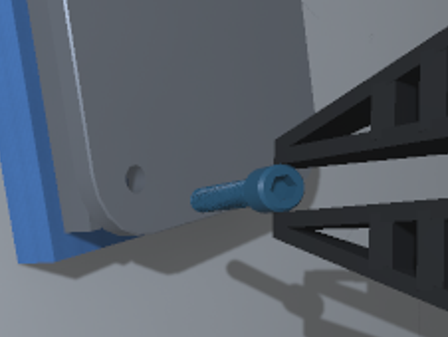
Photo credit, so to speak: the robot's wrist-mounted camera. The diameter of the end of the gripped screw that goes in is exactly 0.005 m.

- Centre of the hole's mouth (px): (135, 179)
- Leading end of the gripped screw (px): (201, 200)
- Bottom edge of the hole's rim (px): (137, 193)
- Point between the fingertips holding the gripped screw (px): (285, 190)
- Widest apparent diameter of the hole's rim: 29 px
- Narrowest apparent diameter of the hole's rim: 20 px
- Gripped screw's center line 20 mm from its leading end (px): (281, 187)
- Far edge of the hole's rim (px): (145, 178)
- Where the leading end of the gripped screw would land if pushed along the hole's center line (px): (151, 205)
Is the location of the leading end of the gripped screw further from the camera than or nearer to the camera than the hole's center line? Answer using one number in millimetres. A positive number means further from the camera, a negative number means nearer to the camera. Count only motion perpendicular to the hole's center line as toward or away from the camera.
4
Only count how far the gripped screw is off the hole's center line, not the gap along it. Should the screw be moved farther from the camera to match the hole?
No
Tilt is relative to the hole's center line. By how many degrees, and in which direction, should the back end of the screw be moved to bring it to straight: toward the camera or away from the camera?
22.9°, away from the camera
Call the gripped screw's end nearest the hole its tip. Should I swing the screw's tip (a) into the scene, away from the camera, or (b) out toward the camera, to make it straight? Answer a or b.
b
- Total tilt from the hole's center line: 23.1°
